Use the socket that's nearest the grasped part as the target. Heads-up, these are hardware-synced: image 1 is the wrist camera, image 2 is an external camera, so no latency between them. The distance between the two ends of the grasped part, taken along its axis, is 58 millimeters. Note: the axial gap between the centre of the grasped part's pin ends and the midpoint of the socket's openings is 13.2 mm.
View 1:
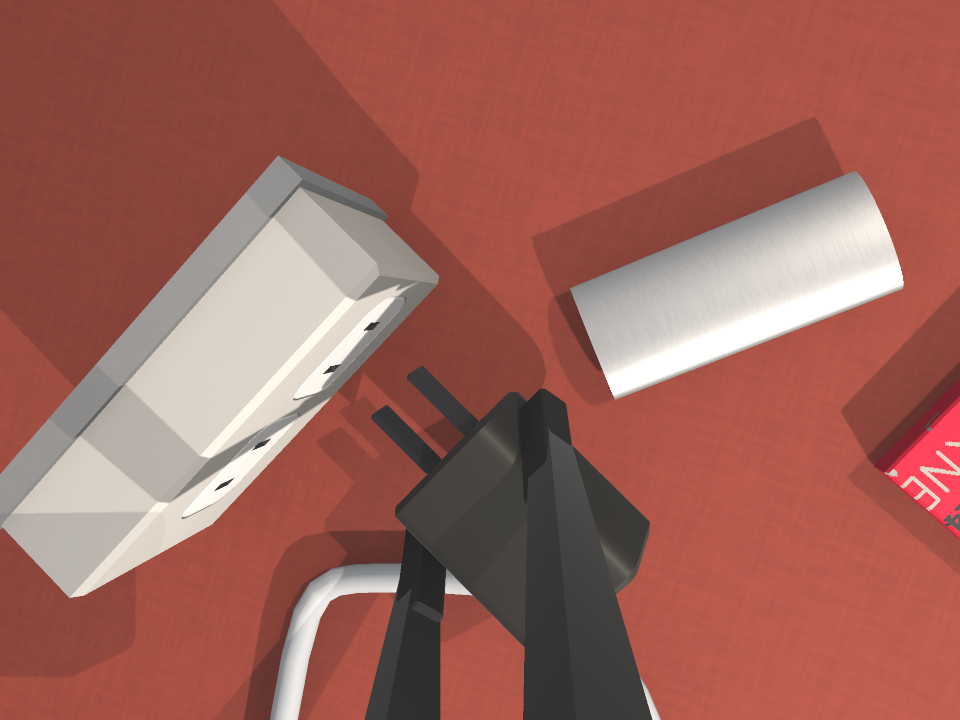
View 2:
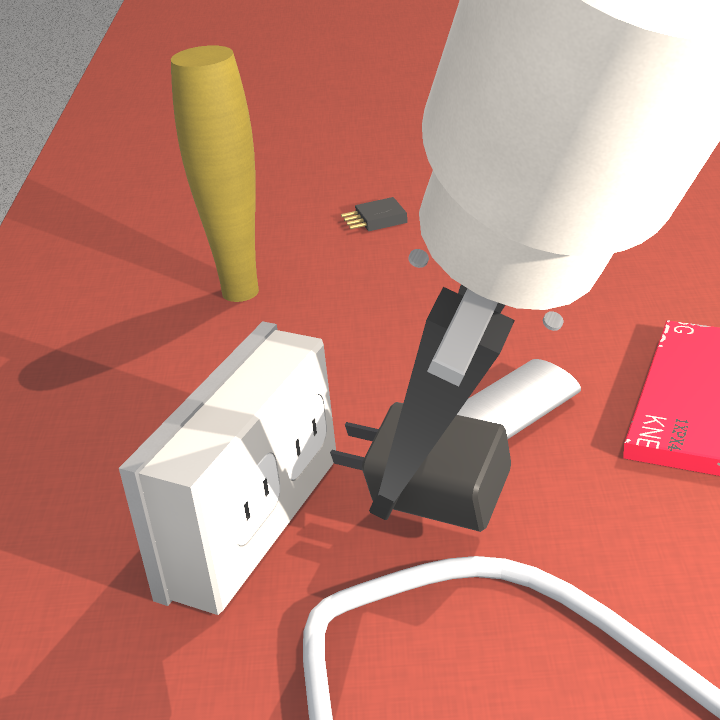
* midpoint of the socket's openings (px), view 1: [351, 347]
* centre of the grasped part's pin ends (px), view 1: [395, 391]
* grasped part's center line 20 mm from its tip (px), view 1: [463, 458]
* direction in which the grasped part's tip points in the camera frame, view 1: [-0.71, -0.70, 0.06]
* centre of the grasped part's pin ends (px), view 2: [339, 442]
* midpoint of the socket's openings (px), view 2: [306, 437]
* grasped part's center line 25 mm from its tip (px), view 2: [403, 457]
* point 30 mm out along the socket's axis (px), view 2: [382, 455]
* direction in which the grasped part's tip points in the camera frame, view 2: [-0.90, -0.18, 0.40]
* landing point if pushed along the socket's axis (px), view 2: [306, 434]
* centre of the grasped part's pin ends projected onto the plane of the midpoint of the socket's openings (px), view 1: [351, 346]
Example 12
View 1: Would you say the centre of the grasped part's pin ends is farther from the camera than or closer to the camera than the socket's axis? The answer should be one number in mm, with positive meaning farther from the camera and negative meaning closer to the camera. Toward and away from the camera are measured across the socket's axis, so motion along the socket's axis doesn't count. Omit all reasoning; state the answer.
-1.0
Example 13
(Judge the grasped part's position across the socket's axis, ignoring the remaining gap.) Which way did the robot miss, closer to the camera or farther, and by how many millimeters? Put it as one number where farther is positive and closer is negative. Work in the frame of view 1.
-1.0 mm
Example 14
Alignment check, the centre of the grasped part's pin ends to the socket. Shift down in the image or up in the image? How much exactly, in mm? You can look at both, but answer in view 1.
0.1 mm down
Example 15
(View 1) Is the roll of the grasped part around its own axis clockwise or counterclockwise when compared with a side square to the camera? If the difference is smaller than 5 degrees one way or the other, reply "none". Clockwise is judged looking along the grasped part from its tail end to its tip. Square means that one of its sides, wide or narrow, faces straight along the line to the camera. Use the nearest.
counterclockwise
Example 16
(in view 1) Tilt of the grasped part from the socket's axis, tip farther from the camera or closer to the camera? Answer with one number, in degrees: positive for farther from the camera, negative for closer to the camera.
0
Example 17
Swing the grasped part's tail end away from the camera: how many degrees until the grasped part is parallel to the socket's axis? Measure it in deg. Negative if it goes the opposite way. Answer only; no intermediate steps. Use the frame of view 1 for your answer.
0
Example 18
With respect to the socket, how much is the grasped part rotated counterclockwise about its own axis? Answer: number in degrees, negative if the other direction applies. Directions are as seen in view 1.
+15
